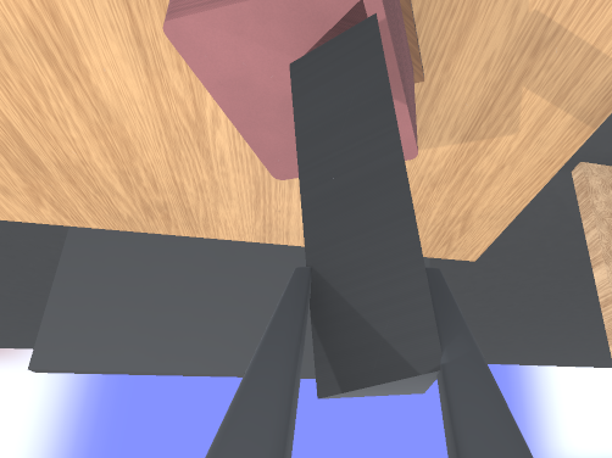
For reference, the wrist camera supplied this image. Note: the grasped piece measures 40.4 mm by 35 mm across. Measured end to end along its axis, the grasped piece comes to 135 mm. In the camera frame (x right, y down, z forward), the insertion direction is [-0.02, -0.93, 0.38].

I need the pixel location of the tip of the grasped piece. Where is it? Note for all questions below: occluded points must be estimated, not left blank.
(346, 61)
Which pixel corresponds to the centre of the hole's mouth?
(348, 51)
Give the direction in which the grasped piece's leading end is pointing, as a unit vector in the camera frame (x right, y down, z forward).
[-0.14, -0.92, 0.36]
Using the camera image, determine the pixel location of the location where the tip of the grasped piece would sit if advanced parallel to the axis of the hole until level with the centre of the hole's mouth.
(346, 48)
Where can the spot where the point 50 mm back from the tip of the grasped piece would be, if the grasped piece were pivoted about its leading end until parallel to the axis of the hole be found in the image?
(344, 159)
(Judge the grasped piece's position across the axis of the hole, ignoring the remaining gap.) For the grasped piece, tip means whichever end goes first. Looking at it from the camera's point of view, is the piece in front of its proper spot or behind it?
front
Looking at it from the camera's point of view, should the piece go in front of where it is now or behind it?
behind
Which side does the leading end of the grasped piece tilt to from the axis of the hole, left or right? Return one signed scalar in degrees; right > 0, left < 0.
-7
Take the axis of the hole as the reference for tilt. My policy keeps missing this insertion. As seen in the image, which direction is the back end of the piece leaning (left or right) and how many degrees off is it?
Right, 7 degrees
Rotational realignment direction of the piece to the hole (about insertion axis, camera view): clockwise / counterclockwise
counterclockwise
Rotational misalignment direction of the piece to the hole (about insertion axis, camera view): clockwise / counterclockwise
clockwise
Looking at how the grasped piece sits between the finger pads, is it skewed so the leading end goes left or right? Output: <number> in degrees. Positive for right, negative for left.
-7
